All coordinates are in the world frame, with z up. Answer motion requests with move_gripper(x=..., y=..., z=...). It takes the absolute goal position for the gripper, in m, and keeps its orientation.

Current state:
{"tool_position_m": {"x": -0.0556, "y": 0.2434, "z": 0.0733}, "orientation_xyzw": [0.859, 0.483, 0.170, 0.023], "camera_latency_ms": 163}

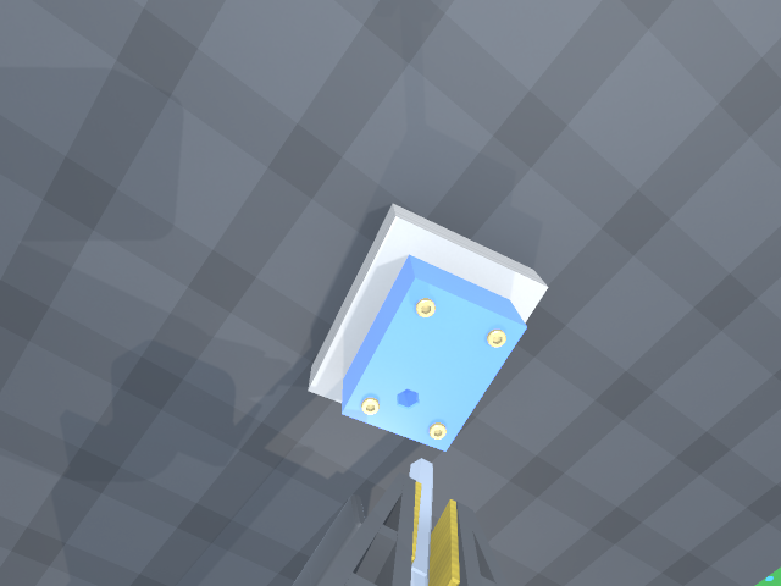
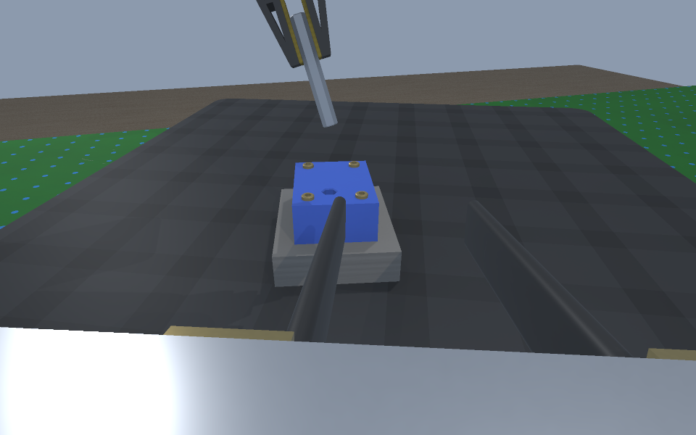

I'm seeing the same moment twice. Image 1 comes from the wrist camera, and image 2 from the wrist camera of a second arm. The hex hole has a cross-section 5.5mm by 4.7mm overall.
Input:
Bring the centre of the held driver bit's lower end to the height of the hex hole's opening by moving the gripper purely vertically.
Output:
move_gripper(x=-0.0556, y=0.2434, z=0.0486)
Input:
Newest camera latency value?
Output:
163 ms
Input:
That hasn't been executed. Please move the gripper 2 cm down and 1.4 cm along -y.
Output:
move_gripper(x=-0.0556, y=0.2294, z=0.0533)
